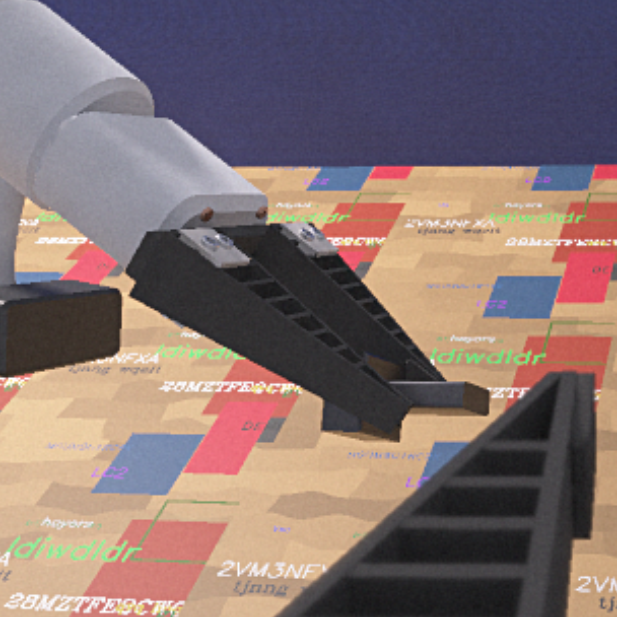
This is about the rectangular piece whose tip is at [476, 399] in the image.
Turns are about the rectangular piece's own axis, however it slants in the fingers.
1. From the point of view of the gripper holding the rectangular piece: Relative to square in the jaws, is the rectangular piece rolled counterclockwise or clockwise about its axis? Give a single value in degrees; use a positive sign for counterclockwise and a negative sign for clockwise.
19
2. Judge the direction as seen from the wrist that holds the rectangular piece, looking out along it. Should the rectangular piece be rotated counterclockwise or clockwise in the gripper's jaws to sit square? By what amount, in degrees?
19 deg clockwise
